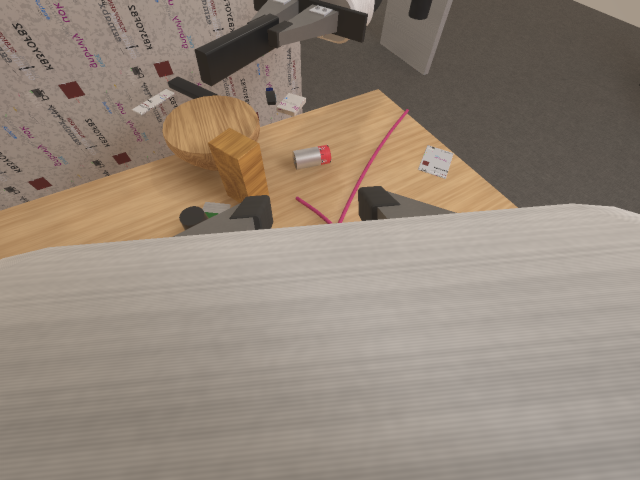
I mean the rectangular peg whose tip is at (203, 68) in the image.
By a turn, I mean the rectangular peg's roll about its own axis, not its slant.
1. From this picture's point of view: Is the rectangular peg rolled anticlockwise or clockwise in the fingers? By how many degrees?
clockwise, 5 degrees
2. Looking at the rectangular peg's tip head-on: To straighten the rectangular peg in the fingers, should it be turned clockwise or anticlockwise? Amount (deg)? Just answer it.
anticlockwise, 5 degrees
